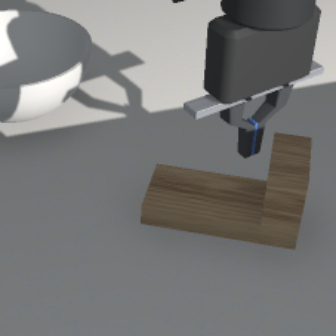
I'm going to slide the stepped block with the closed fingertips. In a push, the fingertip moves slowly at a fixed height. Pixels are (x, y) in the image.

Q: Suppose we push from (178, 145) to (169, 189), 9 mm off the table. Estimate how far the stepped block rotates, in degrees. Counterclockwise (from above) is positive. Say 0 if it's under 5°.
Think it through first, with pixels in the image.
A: In the image, it goes mostly down.
The center of mass is at (246, 196). Projected to the push's height, it's at (244, 208).
The push's line passes left of the center of mass.
Pushing down, left of the center of mass, turns it counterclockwise.
Answer: 18
